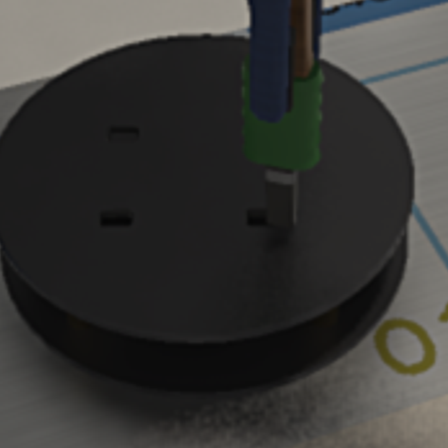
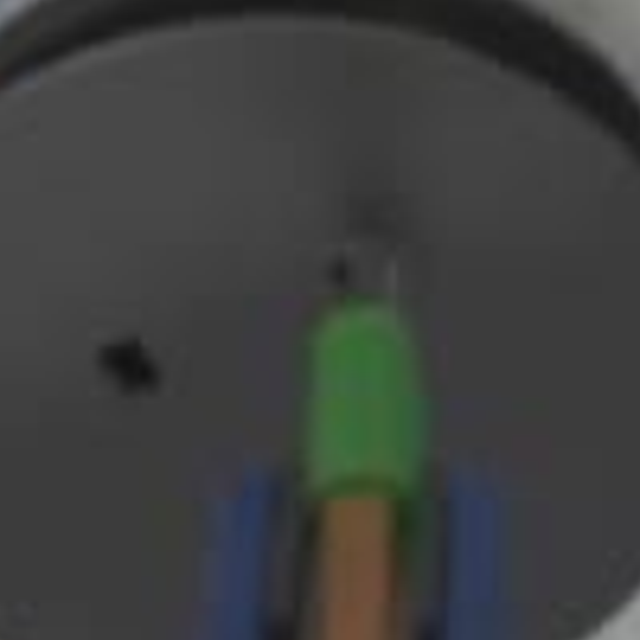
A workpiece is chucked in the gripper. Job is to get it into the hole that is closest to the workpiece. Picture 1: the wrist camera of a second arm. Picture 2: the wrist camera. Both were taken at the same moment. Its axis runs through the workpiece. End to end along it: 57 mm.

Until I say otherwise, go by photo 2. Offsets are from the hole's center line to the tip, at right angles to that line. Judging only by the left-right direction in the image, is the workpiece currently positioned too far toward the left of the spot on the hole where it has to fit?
No
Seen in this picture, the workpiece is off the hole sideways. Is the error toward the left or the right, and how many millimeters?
Toward the right, 0.9 mm
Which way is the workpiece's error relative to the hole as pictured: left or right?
Right
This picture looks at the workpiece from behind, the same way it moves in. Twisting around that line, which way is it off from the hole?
Clockwise.
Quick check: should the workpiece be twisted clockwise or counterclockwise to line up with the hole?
counterclockwise
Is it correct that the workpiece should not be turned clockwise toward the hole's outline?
Yes
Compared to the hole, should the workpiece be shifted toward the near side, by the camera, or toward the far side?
Toward the far side, 4.0 mm.
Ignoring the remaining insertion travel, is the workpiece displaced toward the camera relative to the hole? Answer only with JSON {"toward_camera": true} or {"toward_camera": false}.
{"toward_camera": true}
